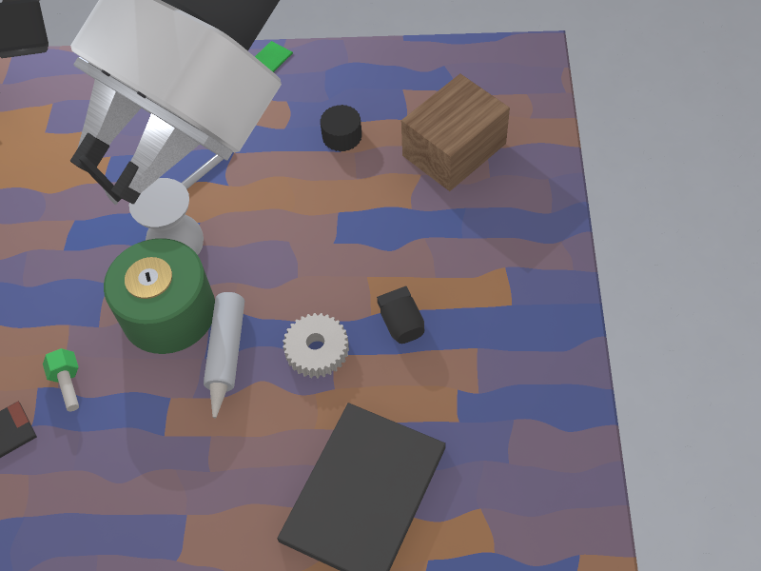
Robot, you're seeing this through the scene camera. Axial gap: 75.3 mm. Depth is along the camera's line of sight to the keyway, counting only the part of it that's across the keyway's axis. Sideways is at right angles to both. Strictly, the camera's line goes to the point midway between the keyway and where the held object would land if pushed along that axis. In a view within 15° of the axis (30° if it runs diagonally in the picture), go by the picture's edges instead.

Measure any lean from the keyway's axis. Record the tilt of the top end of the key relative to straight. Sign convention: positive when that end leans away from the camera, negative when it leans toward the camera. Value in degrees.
-22°
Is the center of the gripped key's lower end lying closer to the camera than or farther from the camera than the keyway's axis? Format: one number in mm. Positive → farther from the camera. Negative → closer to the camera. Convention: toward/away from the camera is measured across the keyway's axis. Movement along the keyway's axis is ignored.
6.2
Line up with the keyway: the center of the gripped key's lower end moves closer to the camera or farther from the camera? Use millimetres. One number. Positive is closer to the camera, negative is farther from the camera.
6.2
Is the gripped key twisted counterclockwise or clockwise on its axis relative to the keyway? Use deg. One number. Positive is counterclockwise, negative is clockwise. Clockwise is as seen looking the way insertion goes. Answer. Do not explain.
27
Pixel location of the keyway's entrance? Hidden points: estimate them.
[148, 277]
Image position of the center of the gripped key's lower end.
[113, 201]
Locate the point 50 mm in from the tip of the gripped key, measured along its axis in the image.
[98, 175]
